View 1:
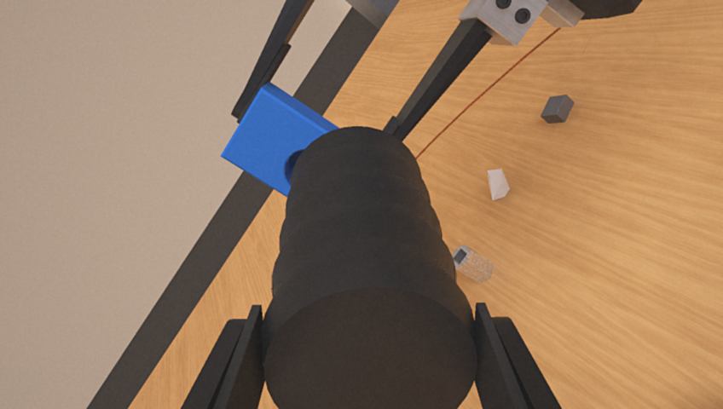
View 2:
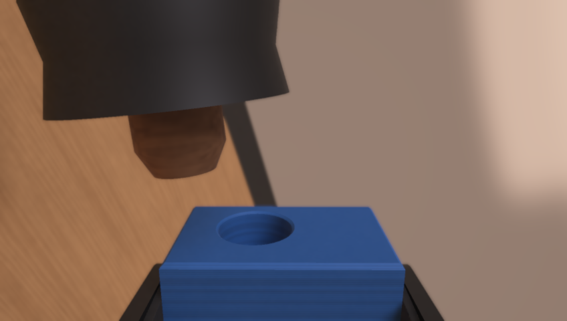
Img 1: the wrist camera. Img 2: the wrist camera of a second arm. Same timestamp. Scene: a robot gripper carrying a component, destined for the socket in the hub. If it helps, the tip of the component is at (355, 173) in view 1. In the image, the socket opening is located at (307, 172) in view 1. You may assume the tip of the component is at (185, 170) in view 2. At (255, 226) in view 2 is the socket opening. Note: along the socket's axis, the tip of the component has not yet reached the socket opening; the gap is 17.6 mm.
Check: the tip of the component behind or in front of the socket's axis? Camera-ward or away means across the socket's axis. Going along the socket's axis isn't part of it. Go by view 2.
in front
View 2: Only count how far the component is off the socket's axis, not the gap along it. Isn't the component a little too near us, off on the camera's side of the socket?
Yes
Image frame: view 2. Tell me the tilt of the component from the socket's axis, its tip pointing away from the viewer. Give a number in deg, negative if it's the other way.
-4
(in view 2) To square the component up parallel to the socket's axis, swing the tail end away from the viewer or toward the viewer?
toward
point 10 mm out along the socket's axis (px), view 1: (304, 181)
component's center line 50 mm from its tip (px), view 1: (362, 260)
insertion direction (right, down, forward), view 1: [0.01, -0.36, 0.93]
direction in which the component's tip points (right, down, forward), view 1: [-0.04, -0.46, 0.89]
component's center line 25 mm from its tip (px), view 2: (162, 22)
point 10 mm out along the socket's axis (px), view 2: (254, 184)
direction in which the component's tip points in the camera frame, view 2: [0.10, 0.97, 0.21]
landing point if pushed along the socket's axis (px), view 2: (191, 259)
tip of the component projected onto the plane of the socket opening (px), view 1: (356, 157)
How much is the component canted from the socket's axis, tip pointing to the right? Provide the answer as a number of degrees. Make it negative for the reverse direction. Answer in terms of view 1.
-4
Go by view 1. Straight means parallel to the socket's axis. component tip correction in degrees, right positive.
4
